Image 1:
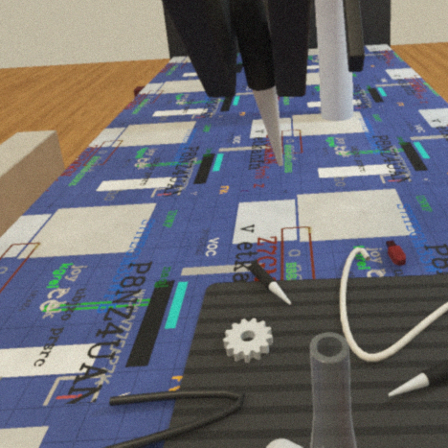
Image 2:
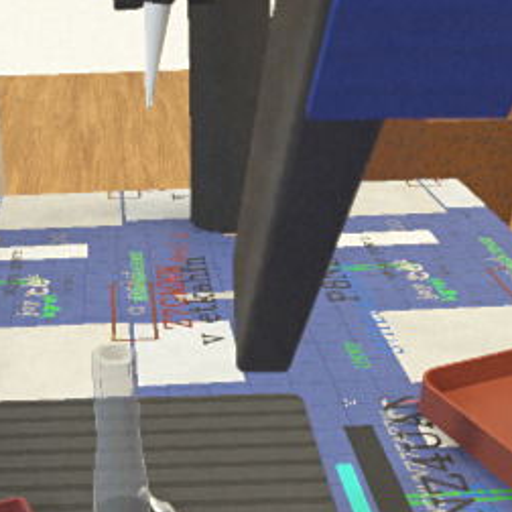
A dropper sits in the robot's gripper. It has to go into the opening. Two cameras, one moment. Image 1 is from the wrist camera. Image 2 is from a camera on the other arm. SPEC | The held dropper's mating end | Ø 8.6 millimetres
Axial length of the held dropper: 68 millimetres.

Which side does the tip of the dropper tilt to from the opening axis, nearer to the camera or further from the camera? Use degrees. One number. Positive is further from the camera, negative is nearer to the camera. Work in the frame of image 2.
-4
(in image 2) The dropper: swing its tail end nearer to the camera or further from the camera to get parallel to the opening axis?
Nearer
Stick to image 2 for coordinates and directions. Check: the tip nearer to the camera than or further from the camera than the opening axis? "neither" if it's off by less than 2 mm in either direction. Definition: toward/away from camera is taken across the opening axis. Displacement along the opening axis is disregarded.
Further
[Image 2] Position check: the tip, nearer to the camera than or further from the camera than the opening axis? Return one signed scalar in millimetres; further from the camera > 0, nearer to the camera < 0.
5
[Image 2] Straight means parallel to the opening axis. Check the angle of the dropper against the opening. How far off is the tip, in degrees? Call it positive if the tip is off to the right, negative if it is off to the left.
-7°
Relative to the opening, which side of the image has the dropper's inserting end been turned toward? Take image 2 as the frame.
Left
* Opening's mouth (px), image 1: (329, 346)
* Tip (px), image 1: (280, 164)
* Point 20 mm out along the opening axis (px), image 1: (327, 307)
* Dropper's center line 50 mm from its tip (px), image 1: (252, 30)
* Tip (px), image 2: (148, 106)
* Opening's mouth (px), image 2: (114, 352)
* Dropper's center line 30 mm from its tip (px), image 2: (157, 6)
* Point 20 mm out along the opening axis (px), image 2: (111, 303)
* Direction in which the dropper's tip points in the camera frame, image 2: [-0.10, 0.89, 0.44]
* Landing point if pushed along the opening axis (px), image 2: (154, 345)
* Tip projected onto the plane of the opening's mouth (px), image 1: (294, 356)
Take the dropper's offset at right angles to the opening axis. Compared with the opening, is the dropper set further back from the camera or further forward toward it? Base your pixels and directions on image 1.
Further forward
